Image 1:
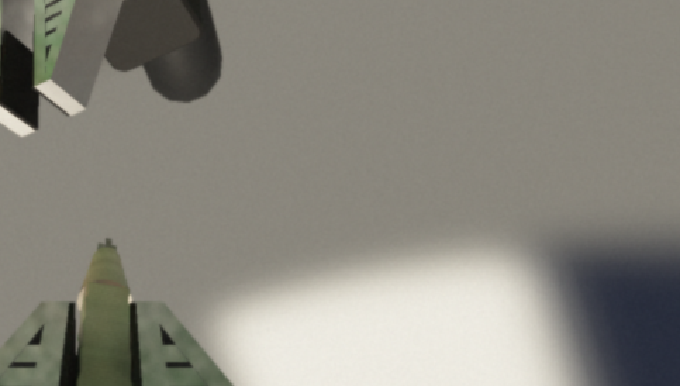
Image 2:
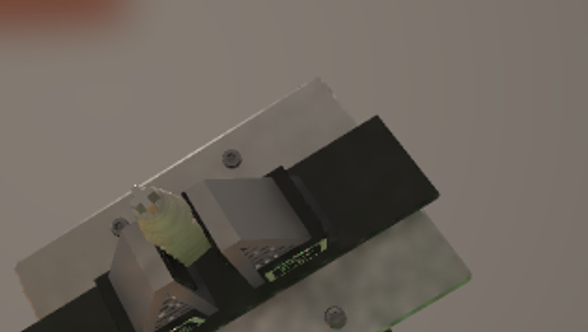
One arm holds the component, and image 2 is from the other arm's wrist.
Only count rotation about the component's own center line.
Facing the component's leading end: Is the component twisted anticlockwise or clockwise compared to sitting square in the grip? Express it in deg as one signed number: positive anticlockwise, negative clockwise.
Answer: +10
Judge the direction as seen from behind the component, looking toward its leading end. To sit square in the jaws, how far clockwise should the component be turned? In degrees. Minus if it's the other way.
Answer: -10
